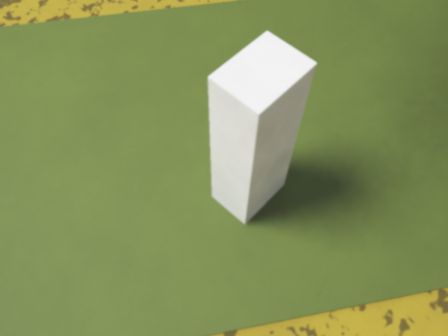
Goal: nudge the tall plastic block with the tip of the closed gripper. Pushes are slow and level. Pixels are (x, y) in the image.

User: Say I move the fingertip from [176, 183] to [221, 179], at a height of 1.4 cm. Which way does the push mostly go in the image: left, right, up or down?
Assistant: right

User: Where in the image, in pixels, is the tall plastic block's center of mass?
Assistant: [254, 142]

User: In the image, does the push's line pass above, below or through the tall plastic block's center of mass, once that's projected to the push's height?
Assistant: Through it

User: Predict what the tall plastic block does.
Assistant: It slides along with almost no turn.
